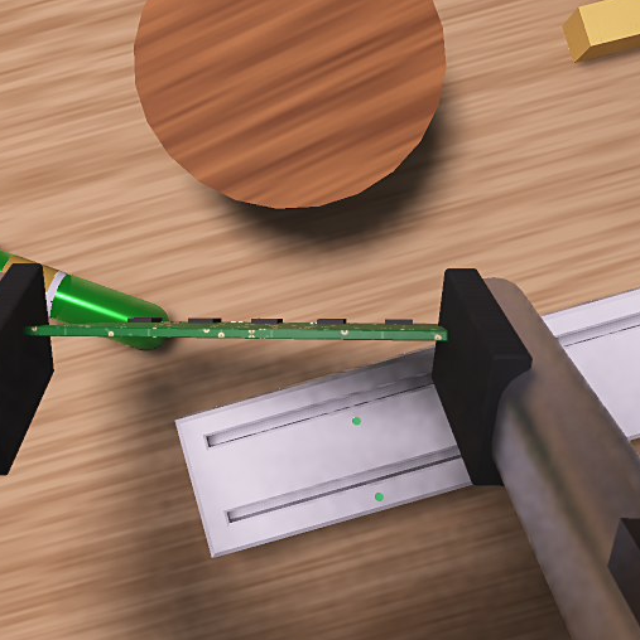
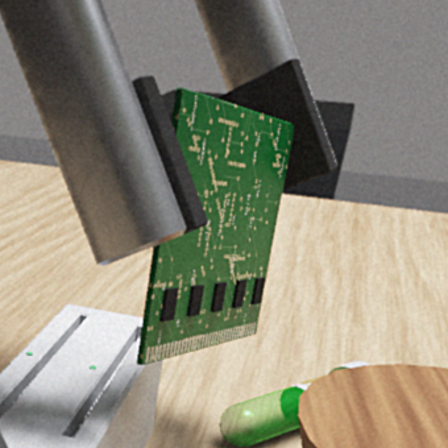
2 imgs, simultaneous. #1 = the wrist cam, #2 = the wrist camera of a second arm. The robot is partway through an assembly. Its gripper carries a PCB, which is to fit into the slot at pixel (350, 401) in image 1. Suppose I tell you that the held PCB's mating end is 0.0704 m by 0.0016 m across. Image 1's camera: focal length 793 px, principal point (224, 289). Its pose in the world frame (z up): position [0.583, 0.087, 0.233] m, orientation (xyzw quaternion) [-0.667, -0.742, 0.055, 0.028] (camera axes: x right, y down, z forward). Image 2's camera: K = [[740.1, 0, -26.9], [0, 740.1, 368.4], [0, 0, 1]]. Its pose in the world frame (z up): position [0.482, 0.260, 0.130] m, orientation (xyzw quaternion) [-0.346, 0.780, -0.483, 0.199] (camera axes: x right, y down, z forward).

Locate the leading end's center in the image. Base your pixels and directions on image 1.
(281, 325)

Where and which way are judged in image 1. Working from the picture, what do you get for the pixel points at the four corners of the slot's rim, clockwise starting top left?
(207, 436), (490, 356), (493, 367), (210, 447)

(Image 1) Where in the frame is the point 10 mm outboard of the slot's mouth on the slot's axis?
(356, 402)

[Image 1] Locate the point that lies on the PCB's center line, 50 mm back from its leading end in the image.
(233, 331)

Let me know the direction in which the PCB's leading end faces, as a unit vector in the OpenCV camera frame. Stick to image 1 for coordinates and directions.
[0.23, 0.02, 0.97]

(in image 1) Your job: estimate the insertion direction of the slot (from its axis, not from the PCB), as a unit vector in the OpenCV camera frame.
[0.03, 0.12, 0.99]

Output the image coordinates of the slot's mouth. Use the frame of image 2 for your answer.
(109, 371)

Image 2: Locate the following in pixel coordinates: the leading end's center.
(203, 347)

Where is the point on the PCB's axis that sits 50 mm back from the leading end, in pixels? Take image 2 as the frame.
(236, 152)

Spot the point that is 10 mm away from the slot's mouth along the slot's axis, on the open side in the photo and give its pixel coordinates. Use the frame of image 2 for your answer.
(113, 337)

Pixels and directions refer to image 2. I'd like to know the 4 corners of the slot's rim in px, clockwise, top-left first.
(137, 324), (145, 326), (72, 435), (61, 432)

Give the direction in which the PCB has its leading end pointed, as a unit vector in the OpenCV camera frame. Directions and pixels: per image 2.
[-0.09, 0.96, 0.25]

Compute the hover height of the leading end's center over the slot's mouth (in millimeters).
7.3 mm

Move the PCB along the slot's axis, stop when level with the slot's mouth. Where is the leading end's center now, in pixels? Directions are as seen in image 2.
(199, 371)

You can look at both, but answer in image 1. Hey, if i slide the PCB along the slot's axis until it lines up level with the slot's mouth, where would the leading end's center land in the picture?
(280, 327)

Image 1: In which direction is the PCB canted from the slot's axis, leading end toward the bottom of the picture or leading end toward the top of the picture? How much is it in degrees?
up, 5 deg

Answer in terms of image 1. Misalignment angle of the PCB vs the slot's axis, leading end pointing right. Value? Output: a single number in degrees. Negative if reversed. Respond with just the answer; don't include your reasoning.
12

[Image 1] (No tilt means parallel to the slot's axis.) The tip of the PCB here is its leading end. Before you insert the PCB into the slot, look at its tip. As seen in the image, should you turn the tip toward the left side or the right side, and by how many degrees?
The left side, 12 degrees

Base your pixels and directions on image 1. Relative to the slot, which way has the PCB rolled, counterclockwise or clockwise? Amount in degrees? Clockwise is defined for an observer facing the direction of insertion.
clockwise, 17 deg

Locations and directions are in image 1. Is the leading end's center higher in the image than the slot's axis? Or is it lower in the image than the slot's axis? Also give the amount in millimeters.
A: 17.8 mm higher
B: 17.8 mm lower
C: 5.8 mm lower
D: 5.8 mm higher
A

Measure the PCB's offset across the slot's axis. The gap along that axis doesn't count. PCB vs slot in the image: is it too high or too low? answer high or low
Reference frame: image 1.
high
